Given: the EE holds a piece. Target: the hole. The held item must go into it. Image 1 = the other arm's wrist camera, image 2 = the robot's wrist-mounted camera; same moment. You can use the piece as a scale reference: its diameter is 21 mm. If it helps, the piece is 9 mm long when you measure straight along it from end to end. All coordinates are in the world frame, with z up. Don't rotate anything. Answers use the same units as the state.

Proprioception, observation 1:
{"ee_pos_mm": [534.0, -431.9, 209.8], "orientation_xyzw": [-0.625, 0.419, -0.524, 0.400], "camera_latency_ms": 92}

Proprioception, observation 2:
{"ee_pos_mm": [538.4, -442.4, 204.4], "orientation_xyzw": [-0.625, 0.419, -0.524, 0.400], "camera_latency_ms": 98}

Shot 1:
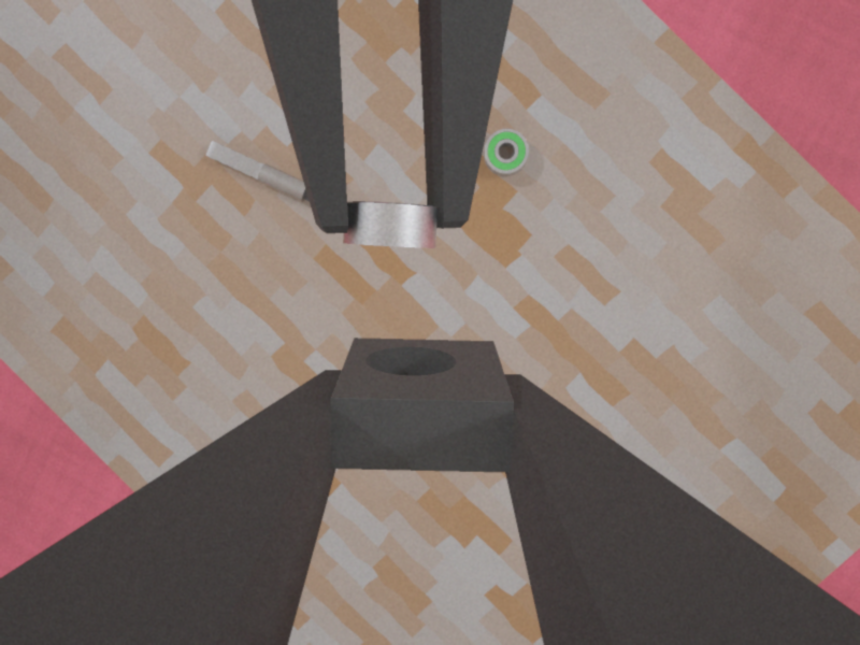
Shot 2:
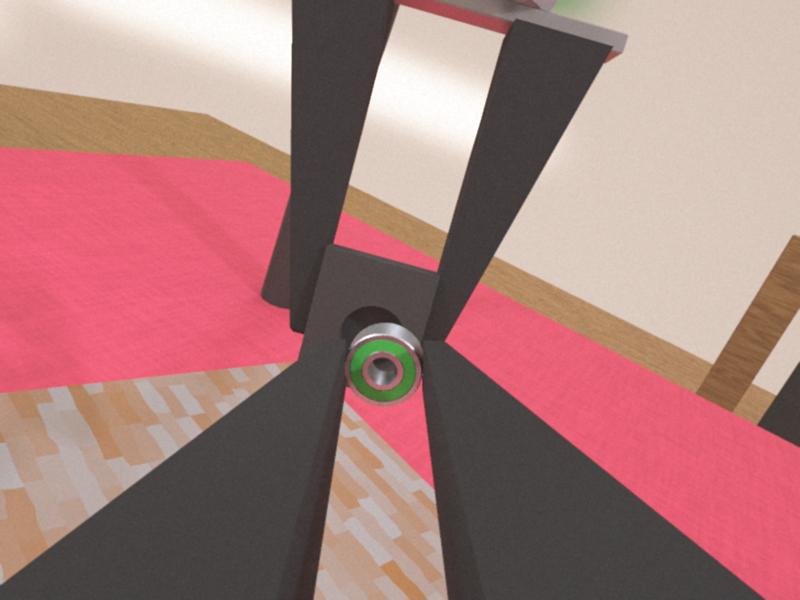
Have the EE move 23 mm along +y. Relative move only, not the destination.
[0.0, 23.0, 0.0]

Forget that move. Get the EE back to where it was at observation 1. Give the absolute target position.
[534.0, -431.9, 209.8]
